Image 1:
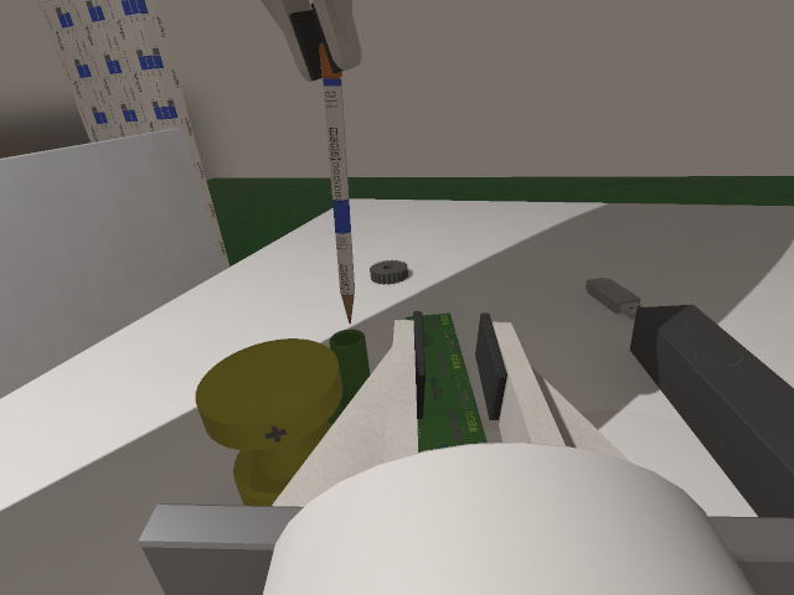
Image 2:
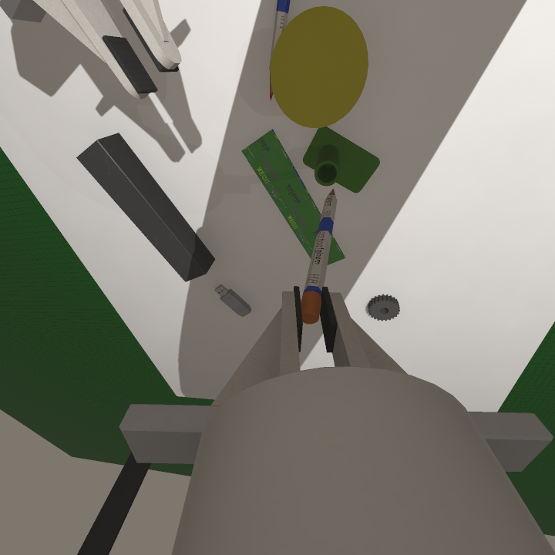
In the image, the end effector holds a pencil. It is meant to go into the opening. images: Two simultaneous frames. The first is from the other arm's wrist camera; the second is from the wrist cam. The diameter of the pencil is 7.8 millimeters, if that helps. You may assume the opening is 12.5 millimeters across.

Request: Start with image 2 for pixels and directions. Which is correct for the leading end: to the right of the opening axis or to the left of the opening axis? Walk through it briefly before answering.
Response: Leading end at (333, 189), opening at (326, 173)
Gap along the axis ≈ 1.2 mm
Pushed straight in, it lands at (333, 188)
Its miss has a component of 7.2 px to the right
Scale that way ≈ 1.49 px/mm
Offset = 7.2 / 1.49 = 4.8 mm
Answer: Right
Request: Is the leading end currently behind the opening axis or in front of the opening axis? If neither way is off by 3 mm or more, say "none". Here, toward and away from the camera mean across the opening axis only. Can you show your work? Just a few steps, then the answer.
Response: Image 2: leading end at (333, 189), opening at (326, 173)
Image 1: leading end at (349, 323), opening at (347, 338)
Let g be the gap along the axis, d the offset away from image 2's camera, and s the offset to the right in image 2
s ≈ 4.8 mm
In image 2 it looks 9.8 mm out along the axis: 0.3 g + 0.95 d - 0.04 s = 9.8
In image 1 it looks 6.6 mm out along the axis: 0.86 g + 0.4 d + 0.32 s = 6.6
Solving: g = 1.2 mm, d = 10.1 mm
Answer: Behind
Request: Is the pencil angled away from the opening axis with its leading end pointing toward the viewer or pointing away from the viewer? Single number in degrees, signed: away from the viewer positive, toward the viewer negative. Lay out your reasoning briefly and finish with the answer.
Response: Leading end at (333, 189)
50 mm back along its center line: (326, 225)
If it were straight, that would be at (331, 222)
The difference has a component of 2.9 px away from the viewer
At about 1.65 px/mm, that's 2.9 / 1.65 = 1.8 mm
Its tail end leans asin(1.8 / 50) = 2° that way, so its leading end points toward the viewer
Answer: -2
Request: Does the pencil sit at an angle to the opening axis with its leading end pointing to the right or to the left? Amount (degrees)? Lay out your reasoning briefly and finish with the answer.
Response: Leading end at (333, 189)
50 mm back along its center line: (326, 225)
If it were straight, that would be at (331, 222)
The difference has a component of 5.5 px to the left
At about 1.84 px/mm, that's 5.5 / 1.84 = 3.0 mm
Its tail end leans asin(3.0 / 50) = 3° that way, so its leading end points to the right
Answer: Right, 3°
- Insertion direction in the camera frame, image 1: [0.09, 0.89, 0.45]
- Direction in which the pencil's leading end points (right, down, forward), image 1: [0.02, 0.89, 0.45]
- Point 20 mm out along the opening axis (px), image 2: (325, 184)
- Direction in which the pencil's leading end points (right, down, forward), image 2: [0.23, -0.63, 0.74]
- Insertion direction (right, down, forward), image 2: [0.17, -0.61, 0.77]
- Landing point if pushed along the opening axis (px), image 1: (350, 325)
